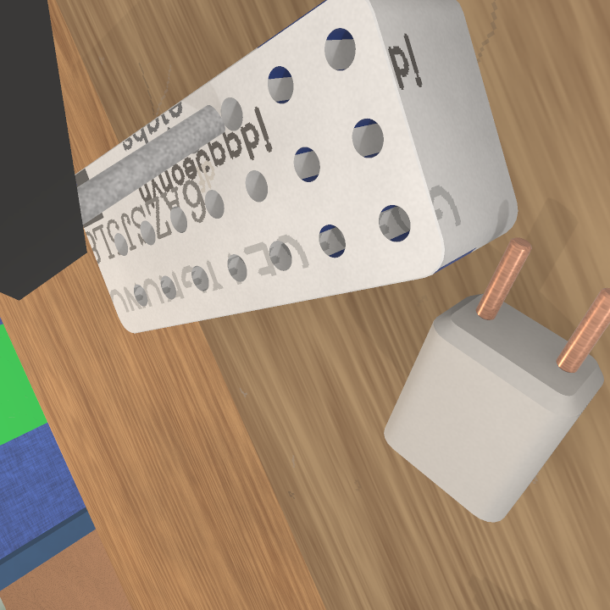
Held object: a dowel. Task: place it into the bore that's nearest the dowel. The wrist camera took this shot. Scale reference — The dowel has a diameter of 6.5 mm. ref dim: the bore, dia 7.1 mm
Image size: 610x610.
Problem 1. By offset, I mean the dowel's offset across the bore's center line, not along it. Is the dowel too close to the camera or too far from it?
Too far

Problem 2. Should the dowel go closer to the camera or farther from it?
Closer

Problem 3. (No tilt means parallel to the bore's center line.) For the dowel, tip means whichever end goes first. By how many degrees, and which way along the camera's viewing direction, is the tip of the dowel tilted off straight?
18° toward the camera

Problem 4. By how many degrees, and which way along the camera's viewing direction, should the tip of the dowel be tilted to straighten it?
18° away from the camera

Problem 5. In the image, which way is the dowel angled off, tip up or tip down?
Tip up
